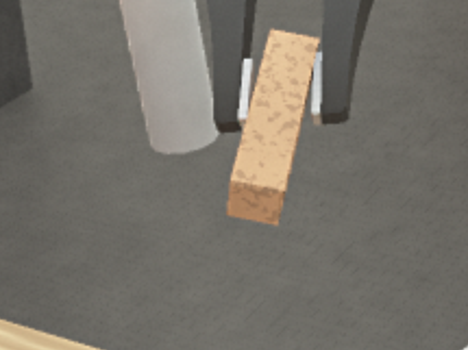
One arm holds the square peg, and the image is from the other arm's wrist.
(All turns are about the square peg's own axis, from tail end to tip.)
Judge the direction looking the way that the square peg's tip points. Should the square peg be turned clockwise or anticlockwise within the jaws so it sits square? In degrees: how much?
Clockwise, 16°

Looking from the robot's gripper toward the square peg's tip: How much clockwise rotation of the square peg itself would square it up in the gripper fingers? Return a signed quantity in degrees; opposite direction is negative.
16

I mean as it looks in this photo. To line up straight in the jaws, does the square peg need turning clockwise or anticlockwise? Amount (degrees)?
Anticlockwise, 16°

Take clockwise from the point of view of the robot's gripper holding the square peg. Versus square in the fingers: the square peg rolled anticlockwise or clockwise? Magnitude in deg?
Anticlockwise, 16°
